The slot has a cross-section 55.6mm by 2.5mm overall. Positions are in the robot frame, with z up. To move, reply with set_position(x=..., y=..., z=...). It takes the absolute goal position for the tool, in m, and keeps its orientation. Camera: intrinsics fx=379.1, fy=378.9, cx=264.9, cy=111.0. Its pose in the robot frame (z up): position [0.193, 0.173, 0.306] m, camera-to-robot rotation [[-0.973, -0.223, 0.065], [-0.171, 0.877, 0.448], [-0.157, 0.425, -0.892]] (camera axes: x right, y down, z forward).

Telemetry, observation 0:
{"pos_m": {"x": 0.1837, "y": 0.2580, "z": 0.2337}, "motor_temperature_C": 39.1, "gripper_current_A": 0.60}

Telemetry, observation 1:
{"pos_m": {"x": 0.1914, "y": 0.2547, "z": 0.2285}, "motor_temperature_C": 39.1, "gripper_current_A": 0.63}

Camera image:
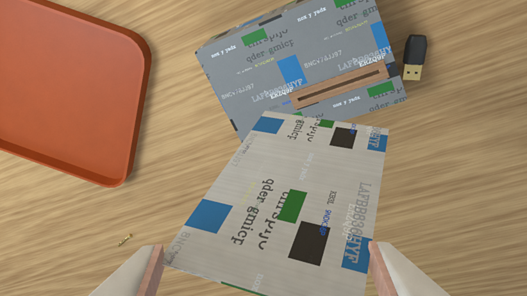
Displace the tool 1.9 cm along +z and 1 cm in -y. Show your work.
Now at {"x": 0.1914, "y": 0.2547, "z": 0.2285}
Move by {"x": 0.0000, "y": -0.0100, "z": 0.0190}
x: 0.1914 + 0.0000 = 0.1914
y: 0.2547 - 0.0100 = 0.2447
z: 0.2285 + 0.0190 = 0.2475
Final answer: set_position(x=0.1914, y=0.2447, z=0.2475)

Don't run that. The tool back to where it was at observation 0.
set_position(x=0.1837, y=0.2580, z=0.2337)

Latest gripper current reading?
0.63 A

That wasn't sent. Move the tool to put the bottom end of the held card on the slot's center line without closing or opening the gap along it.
set_position(x=0.1800, y=0.2713, z=0.2285)
